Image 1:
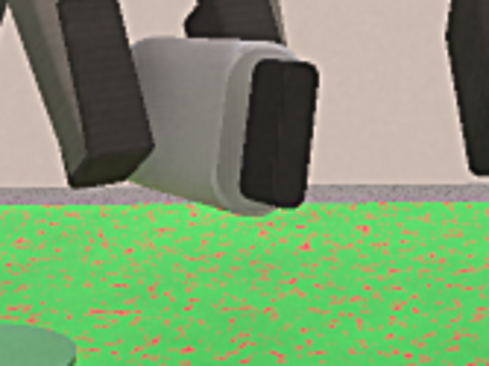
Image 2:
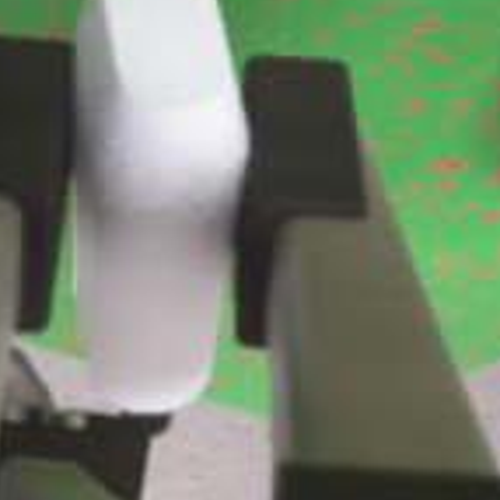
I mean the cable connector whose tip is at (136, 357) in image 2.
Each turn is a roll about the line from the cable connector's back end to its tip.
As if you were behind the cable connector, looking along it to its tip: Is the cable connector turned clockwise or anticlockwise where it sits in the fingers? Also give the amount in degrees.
13° anticlockwise
